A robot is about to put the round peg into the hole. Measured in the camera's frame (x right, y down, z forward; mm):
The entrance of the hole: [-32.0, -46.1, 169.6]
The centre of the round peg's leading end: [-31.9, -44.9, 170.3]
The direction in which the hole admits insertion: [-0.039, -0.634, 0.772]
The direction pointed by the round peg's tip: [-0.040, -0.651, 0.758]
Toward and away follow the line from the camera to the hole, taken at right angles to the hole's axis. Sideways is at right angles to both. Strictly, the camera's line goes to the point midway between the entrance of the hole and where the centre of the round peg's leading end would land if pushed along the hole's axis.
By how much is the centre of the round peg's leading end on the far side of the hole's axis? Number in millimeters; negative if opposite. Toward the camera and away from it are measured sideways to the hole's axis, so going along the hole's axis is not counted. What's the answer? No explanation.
1
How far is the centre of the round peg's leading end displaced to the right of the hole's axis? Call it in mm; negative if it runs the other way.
1
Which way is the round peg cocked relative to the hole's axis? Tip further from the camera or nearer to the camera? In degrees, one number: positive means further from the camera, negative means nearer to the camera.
-1
